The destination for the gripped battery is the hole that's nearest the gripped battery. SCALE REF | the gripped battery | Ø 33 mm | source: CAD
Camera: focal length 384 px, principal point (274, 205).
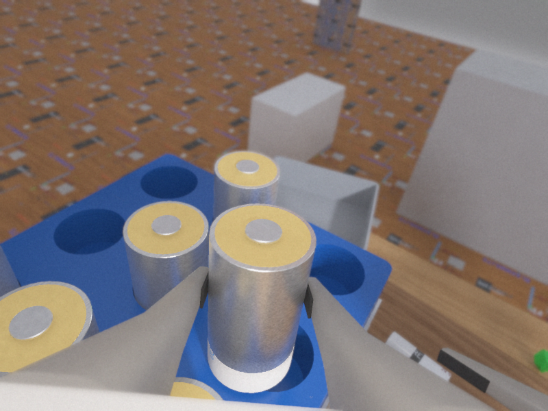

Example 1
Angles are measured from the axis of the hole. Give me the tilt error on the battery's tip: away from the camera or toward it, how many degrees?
Toward the camera, 5°

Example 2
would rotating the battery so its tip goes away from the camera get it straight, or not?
yes

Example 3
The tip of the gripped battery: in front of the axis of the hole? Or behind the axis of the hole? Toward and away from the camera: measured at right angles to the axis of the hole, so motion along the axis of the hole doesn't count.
in front

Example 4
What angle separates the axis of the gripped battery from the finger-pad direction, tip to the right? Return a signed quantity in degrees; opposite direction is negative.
+1
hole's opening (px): (272, 350)
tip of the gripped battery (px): (249, 353)
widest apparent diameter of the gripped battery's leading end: 83 px
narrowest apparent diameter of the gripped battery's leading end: 73 px
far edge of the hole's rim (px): (278, 315)
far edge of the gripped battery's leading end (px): (256, 320)
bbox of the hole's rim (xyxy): [231, 314, 313, 391]
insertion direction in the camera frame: [-0.11, 0.77, 0.63]
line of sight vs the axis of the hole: 30°
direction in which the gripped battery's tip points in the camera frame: [-0.10, 0.82, 0.56]
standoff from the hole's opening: 1.5 mm
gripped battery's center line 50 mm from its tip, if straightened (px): (261, 269)
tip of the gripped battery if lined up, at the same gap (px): (273, 348)
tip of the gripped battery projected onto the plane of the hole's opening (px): (249, 355)
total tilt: 5°
